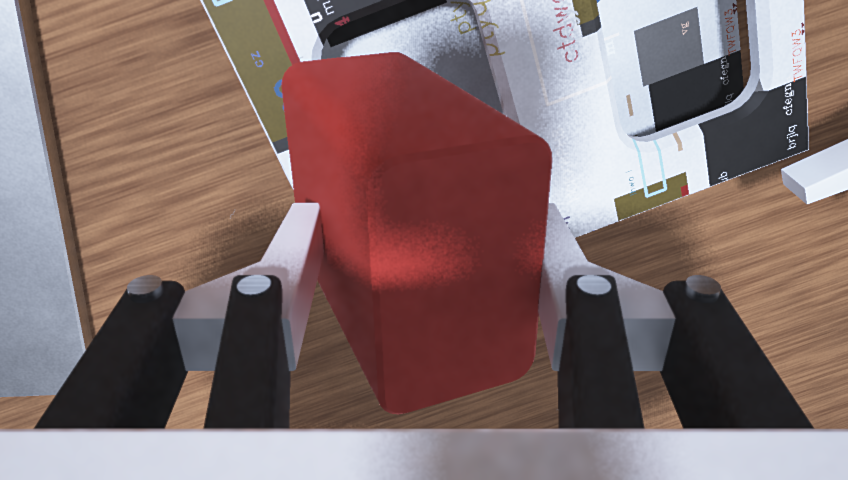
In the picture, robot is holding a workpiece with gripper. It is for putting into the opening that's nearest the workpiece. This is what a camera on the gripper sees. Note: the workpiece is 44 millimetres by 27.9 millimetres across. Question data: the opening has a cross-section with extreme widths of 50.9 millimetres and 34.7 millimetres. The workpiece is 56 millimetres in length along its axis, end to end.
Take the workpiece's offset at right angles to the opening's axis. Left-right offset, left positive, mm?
17.9 mm
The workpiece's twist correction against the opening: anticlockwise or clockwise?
The twist correction is anticlockwise.
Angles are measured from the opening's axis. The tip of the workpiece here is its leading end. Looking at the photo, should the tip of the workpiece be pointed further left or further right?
It should be pointed further right.
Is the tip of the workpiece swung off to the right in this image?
No.
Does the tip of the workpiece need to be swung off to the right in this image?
Yes.
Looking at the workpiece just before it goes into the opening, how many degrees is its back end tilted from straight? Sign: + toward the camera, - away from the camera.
-4°
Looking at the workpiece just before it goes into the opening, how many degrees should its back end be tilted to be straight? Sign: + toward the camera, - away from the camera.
+4°
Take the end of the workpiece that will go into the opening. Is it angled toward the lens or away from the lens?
Toward the lens
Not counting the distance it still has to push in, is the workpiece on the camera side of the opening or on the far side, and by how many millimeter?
On the far side, 0.9 mm.
